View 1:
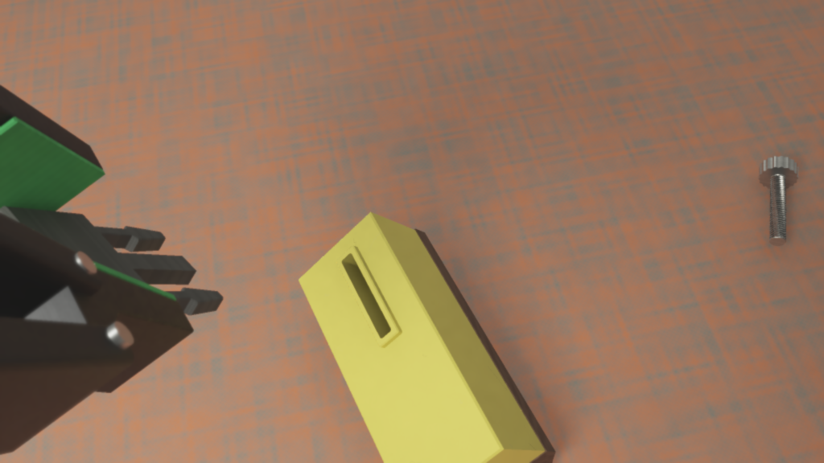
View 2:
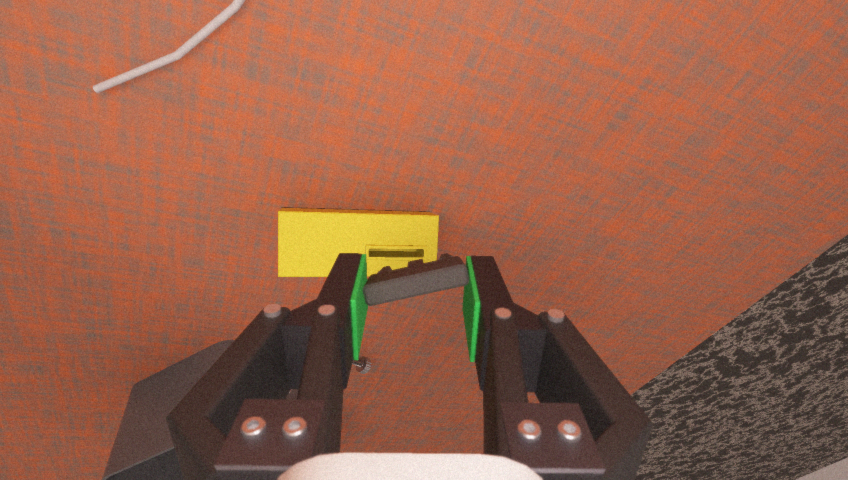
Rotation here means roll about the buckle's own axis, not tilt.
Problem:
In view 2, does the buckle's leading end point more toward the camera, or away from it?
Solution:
away
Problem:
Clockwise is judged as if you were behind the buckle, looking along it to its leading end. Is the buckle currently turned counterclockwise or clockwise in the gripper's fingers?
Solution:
counterclockwise
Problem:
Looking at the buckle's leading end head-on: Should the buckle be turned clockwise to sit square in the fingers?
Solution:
no
